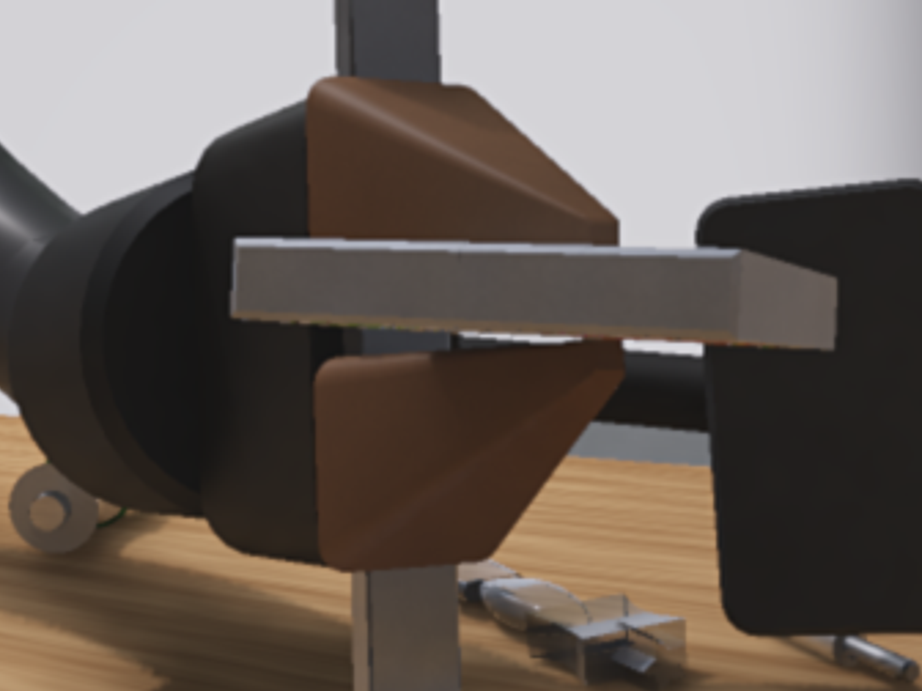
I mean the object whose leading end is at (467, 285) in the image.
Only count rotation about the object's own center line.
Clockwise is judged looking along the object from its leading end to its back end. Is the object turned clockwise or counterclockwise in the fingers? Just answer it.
clockwise
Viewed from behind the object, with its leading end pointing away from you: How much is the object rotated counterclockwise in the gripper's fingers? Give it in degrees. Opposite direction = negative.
+5
